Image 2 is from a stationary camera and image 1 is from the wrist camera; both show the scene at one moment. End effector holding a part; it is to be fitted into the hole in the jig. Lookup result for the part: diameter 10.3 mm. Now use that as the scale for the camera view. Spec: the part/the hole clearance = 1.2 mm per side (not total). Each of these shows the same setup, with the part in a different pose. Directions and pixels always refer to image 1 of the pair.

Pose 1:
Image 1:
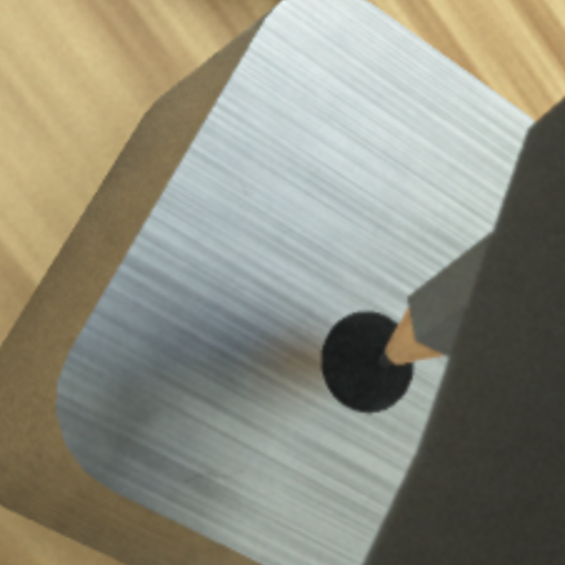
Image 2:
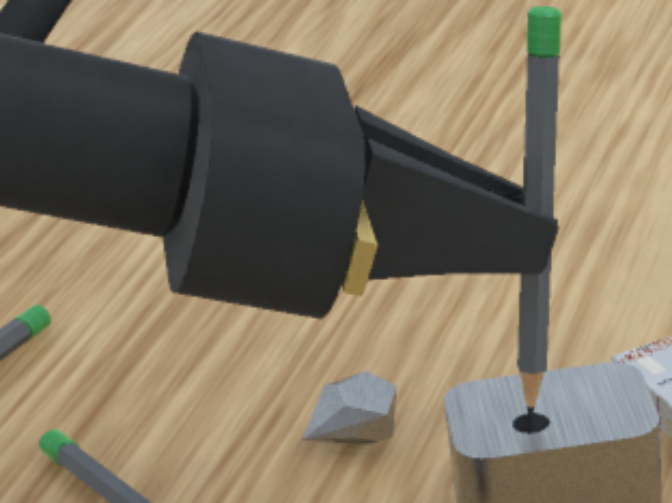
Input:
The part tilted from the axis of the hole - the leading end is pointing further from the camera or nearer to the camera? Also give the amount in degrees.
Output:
0°
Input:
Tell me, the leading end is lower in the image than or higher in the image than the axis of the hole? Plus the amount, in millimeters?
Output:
0.5 mm lower

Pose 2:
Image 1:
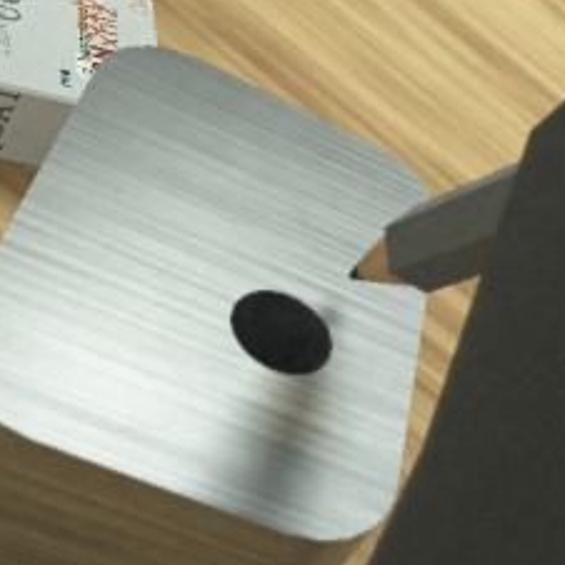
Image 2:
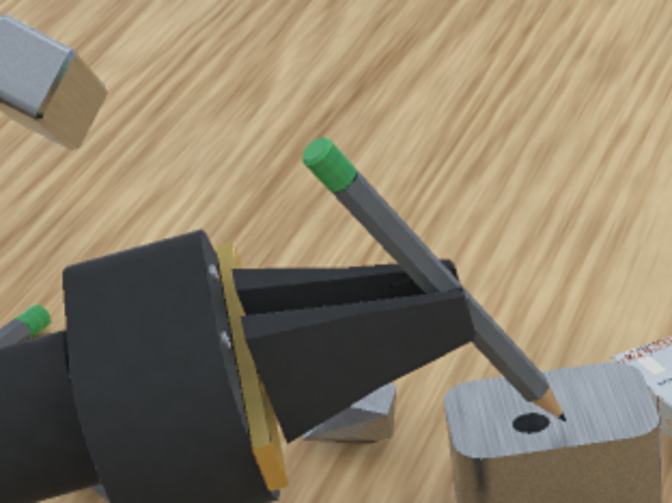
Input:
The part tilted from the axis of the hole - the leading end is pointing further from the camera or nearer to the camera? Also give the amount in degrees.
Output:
28° further
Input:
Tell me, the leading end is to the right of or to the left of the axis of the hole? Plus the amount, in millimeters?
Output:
3.1 mm right

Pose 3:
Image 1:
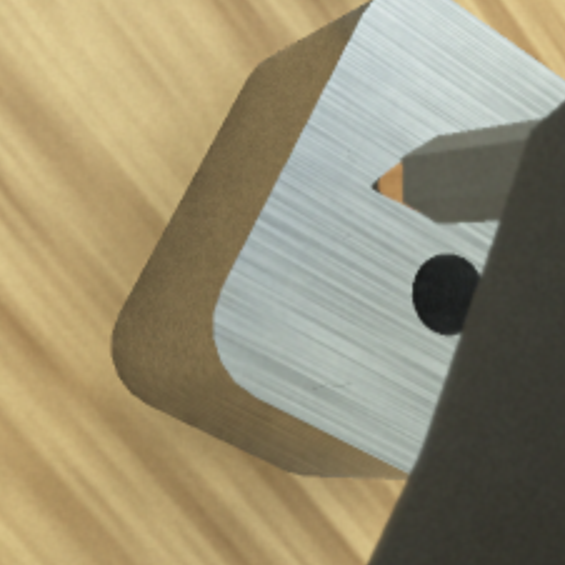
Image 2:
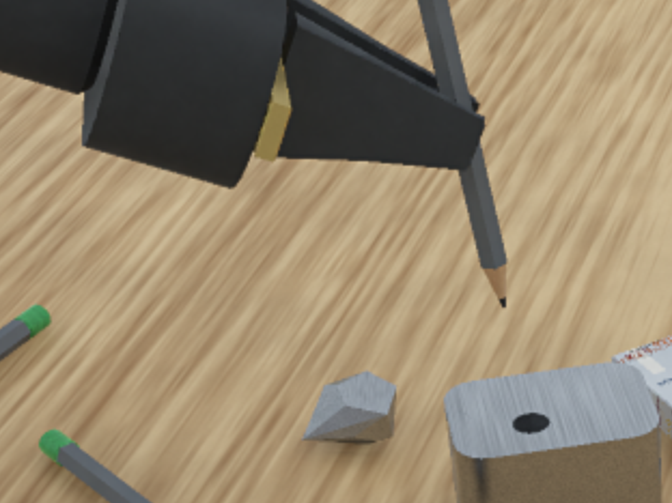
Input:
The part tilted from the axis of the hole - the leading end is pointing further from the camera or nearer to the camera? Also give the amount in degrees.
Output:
4° further
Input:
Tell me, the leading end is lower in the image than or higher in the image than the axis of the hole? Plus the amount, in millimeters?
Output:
16.9 mm higher
